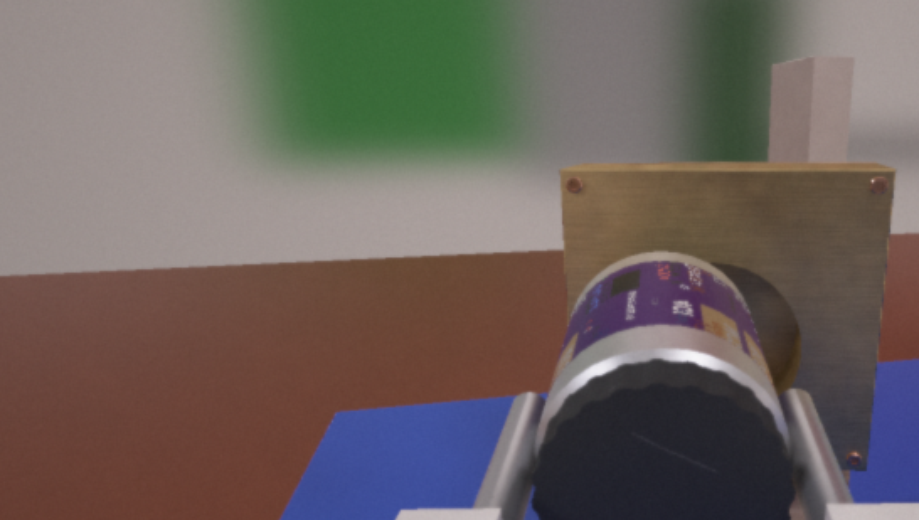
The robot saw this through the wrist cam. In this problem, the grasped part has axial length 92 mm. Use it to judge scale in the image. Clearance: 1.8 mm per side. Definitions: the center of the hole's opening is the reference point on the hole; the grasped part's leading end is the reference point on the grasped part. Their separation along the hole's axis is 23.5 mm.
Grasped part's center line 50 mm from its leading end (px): (661, 409)
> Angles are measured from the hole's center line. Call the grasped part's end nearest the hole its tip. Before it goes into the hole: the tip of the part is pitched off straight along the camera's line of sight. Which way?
Toward the lens
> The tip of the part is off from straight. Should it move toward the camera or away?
away
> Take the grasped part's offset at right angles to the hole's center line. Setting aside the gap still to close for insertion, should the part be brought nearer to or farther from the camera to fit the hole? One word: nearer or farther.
farther
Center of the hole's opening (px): (712, 349)
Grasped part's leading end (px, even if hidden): (660, 338)
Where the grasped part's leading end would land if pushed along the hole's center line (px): (668, 320)
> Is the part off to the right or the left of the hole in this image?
The left
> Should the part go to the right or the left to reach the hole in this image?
The right
